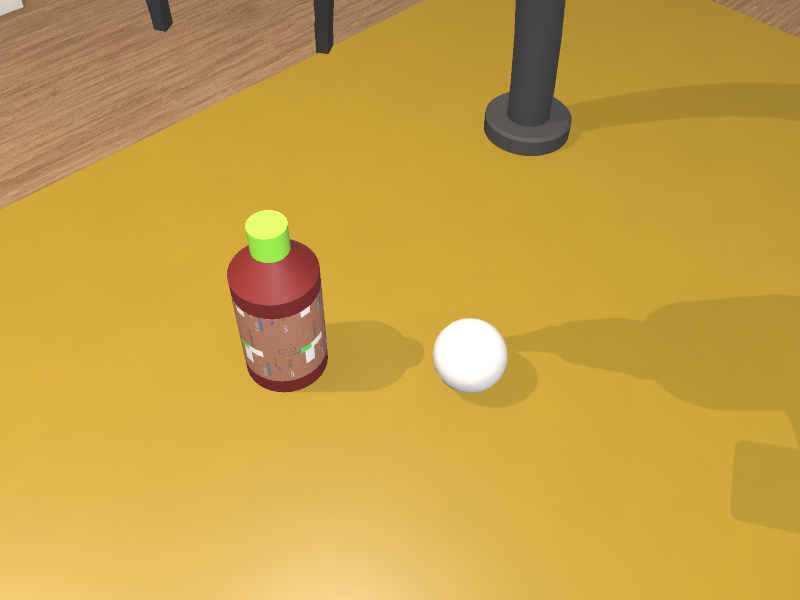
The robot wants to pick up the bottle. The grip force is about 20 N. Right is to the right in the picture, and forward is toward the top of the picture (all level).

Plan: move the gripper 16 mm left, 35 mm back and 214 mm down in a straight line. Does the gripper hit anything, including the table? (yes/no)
no
